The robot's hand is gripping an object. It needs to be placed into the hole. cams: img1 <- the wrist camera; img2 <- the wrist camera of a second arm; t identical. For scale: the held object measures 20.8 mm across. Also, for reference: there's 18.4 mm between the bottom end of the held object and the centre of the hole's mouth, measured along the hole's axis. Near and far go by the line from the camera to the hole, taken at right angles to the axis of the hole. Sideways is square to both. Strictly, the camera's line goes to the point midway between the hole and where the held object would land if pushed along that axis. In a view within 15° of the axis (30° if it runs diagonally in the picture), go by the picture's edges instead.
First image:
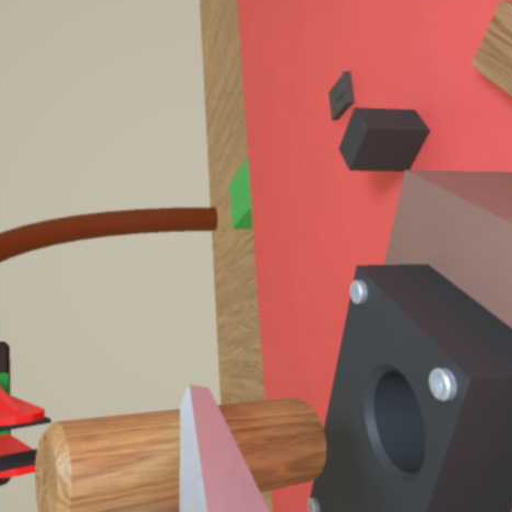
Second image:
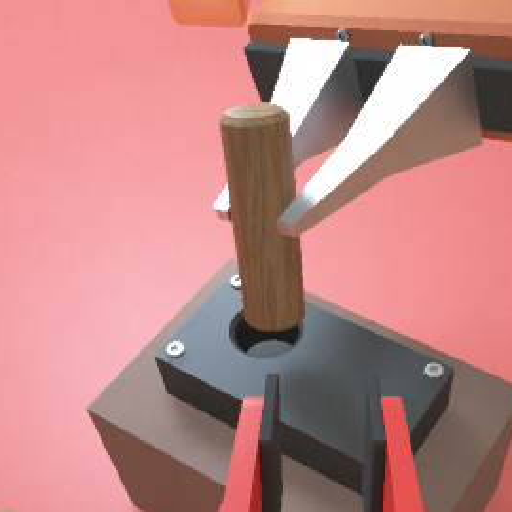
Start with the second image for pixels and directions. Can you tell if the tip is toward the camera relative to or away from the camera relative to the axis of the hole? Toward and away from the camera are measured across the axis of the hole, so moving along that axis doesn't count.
toward
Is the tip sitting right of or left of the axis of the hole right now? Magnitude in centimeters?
right, 0.35 cm
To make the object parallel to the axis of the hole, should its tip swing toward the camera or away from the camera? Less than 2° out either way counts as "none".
away
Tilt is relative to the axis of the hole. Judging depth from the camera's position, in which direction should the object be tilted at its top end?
Toward the camera's position
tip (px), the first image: (303, 437)
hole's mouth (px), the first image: (391, 421)
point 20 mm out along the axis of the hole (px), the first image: (314, 426)
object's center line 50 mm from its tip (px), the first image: (125, 465)
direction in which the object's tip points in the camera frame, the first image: [0.85, 0.07, 0.51]
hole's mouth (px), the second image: (266, 329)
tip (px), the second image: (275, 320)
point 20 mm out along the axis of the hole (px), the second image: (261, 290)
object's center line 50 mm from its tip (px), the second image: (260, 169)
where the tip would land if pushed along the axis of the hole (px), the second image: (279, 355)
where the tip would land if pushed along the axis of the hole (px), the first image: (368, 432)
